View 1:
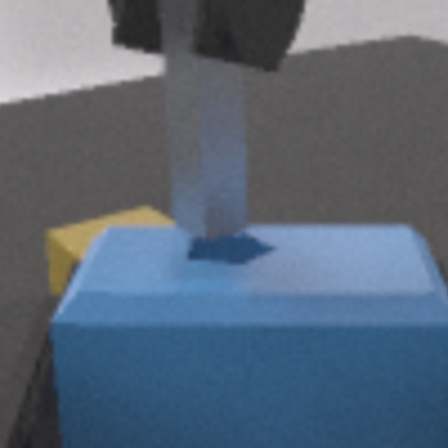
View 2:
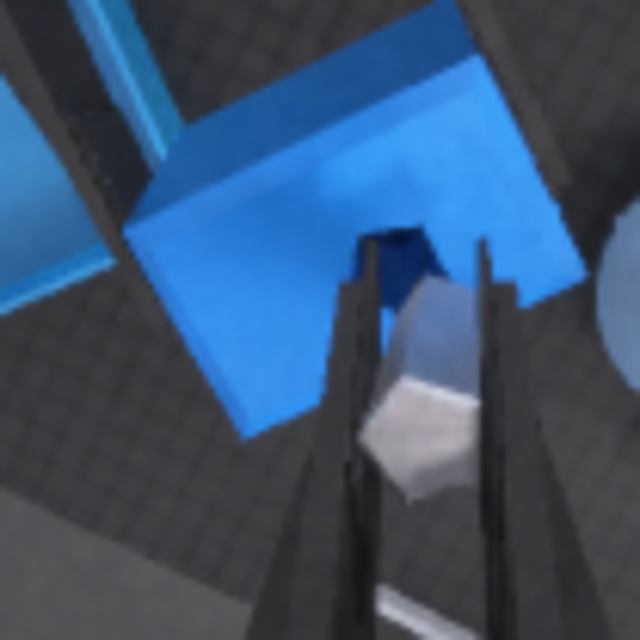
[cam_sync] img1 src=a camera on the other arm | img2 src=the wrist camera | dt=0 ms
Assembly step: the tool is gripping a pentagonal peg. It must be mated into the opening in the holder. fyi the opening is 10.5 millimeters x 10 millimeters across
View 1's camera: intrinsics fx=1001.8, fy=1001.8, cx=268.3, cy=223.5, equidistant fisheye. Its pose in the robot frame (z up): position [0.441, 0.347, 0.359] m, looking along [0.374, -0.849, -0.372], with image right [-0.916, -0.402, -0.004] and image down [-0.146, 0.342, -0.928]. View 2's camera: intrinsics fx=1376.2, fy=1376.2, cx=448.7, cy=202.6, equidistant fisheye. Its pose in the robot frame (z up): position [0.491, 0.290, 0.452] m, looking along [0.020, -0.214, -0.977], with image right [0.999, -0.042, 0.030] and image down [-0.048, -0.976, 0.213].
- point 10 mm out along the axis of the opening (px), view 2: (399, 304)
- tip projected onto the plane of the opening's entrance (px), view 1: (213, 231)

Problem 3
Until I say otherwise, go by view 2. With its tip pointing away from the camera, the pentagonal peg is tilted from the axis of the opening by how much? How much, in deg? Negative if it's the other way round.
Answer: 12

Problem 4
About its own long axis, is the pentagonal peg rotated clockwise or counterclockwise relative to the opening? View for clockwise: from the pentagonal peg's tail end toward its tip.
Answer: clockwise
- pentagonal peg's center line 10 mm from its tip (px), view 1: (209, 149)

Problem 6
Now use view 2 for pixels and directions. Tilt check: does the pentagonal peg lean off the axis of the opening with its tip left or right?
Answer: right

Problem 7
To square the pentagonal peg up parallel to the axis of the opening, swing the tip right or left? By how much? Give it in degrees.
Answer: 3° left
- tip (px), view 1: (213, 224)
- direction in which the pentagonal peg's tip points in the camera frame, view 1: [0.02, 0.87, 0.50]
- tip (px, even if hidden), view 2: (441, 315)
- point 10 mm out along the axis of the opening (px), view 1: (227, 164)

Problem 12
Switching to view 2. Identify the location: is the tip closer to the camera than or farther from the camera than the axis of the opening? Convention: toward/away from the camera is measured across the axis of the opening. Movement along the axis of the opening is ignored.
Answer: farther

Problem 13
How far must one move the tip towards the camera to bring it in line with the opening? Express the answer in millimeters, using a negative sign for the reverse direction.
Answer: 5.1
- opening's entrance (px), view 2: (396, 270)
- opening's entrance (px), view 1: (228, 248)
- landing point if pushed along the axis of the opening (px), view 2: (440, 312)
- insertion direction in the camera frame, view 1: [0.00, 0.95, 0.31]

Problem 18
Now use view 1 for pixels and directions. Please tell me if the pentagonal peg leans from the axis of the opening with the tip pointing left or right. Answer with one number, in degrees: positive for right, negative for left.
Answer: 2
